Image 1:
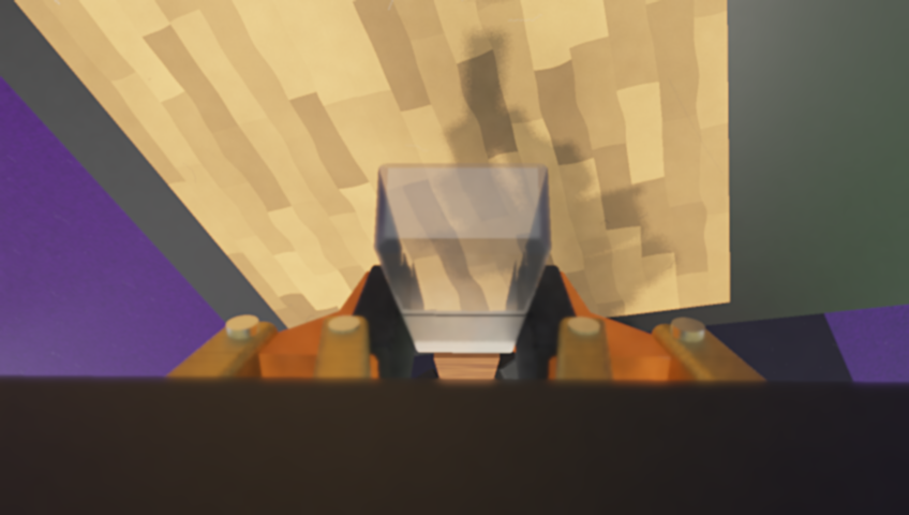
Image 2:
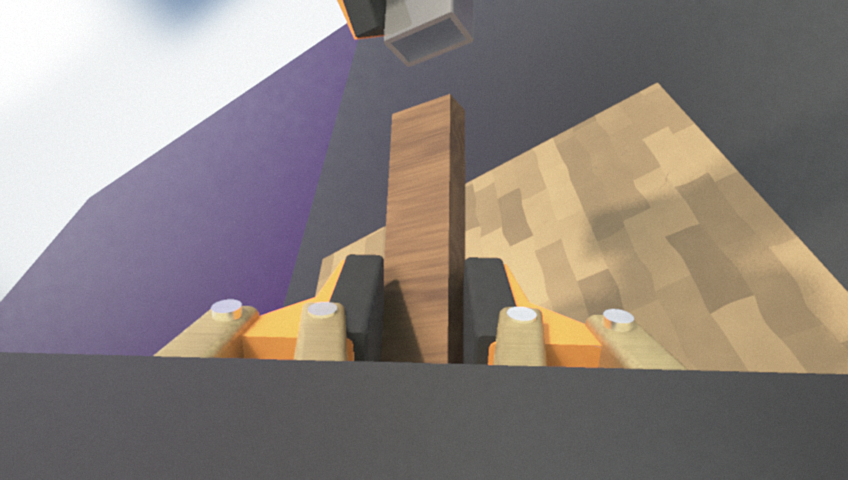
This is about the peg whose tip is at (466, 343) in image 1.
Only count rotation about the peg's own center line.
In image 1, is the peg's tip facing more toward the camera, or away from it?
Toward
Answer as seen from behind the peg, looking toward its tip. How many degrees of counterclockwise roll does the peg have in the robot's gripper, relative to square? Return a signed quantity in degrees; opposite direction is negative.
32
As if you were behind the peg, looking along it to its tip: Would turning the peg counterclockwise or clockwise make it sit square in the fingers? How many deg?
Clockwise, 32 degrees
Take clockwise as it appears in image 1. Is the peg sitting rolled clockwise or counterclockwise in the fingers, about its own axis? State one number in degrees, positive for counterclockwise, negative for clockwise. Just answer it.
-32
